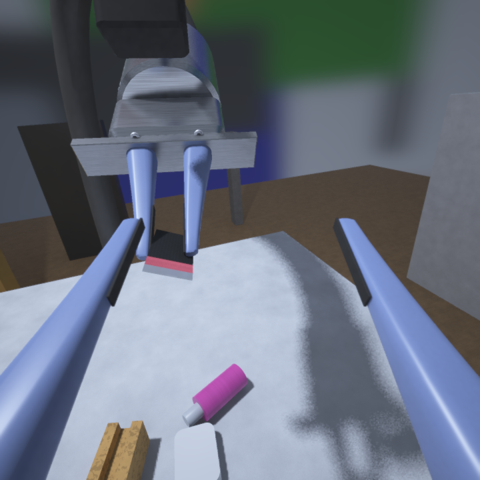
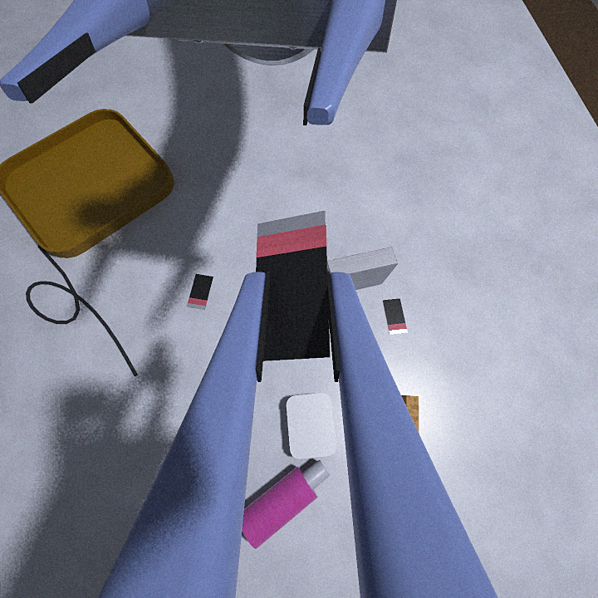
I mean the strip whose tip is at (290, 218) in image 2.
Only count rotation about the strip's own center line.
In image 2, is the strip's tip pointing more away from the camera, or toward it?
away
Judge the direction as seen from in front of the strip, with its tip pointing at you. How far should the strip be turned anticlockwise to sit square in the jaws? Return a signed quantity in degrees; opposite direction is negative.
19.5
